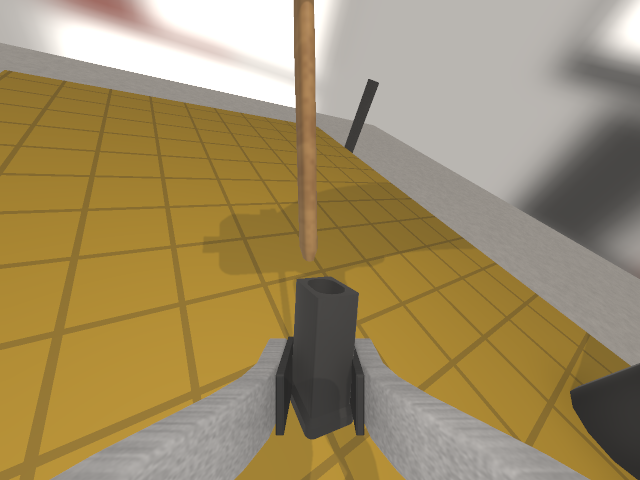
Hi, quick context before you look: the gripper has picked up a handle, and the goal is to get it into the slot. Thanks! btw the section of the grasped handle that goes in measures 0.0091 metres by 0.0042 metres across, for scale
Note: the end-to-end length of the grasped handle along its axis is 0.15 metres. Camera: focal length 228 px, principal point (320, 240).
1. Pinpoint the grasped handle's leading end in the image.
(308, 259)

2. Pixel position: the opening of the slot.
(325, 285)

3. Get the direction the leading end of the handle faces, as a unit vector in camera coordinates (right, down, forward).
[0.01, 0.98, 0.20]

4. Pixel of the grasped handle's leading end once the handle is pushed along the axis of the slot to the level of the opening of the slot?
(307, 280)

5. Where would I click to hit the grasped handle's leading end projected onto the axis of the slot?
(327, 262)

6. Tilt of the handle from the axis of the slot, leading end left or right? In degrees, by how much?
Right, 4 degrees

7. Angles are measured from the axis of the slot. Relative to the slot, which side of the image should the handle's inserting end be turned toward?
Left

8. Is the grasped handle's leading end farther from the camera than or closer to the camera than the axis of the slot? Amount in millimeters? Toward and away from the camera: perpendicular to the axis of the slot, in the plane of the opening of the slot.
Farther, 4.1 mm

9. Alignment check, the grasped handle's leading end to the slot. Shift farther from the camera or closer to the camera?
Closer

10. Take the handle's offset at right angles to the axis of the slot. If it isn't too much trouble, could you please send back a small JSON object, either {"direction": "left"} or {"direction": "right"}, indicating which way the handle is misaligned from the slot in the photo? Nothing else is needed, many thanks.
{"direction": "left"}

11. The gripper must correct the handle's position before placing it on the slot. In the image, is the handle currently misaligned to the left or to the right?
To the left

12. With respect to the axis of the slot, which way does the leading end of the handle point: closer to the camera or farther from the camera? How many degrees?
Farther, 5 degrees

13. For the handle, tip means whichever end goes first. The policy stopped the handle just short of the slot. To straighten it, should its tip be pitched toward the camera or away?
Its tip should be pitched toward the camera.

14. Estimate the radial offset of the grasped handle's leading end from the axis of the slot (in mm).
7.3 mm
